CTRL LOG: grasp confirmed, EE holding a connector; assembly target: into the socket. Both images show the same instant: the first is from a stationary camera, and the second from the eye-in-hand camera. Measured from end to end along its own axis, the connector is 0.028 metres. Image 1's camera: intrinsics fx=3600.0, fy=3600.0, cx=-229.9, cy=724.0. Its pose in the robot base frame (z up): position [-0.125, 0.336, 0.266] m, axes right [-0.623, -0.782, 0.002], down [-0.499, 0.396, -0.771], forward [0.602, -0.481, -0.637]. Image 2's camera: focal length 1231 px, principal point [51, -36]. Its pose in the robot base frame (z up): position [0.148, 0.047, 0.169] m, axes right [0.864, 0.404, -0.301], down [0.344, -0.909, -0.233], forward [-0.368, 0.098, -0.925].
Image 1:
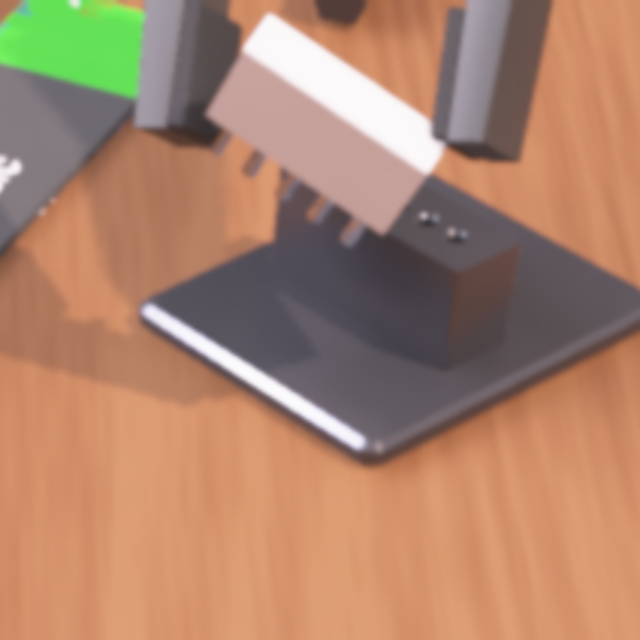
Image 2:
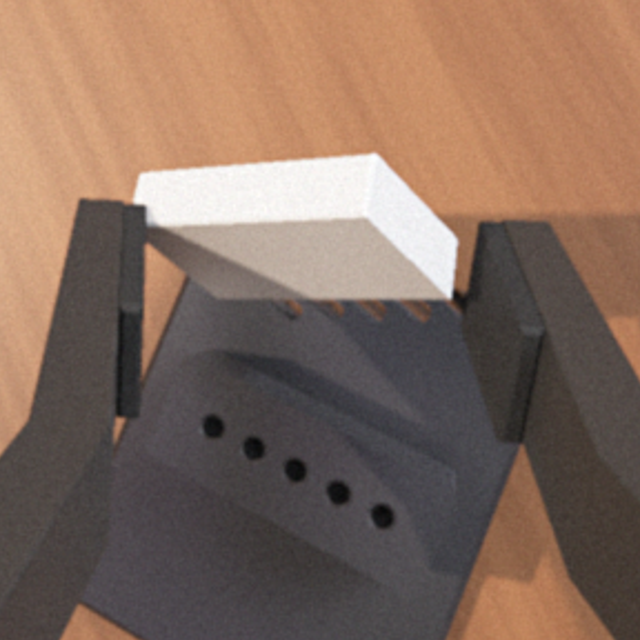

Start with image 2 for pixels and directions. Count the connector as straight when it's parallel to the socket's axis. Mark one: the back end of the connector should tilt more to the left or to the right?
right

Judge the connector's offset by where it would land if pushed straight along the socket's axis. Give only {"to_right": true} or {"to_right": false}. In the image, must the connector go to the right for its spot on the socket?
{"to_right": false}

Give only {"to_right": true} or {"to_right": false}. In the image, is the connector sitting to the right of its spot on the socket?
{"to_right": true}
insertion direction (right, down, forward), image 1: [0.00, 0.77, 0.64]
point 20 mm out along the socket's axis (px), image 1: [416, 68]
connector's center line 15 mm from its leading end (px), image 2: [308, 250]
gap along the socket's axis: 8 mm
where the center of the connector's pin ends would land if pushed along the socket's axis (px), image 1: [276, 249]

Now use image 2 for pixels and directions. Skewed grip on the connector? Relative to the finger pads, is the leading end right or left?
right
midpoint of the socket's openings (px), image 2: [295, 471]
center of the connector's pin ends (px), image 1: [282, 193]
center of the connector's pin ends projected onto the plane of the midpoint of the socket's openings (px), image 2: [381, 310]
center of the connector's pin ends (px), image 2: [377, 312]

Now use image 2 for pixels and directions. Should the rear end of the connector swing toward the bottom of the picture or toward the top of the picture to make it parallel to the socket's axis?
down

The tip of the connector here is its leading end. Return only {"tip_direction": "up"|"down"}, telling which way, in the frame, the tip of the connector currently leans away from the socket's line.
{"tip_direction": "down"}
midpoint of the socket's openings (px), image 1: [399, 204]

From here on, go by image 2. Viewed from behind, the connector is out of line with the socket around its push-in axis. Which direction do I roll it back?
Clockwise

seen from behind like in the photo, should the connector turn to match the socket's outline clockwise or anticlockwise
clockwise
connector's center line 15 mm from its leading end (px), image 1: [317, 140]
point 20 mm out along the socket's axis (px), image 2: [270, 501]

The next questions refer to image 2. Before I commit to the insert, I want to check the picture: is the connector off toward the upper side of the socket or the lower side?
It's off toward the upper side in the picture.

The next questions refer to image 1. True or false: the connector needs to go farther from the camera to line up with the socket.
True

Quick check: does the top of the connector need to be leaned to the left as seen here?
Yes.
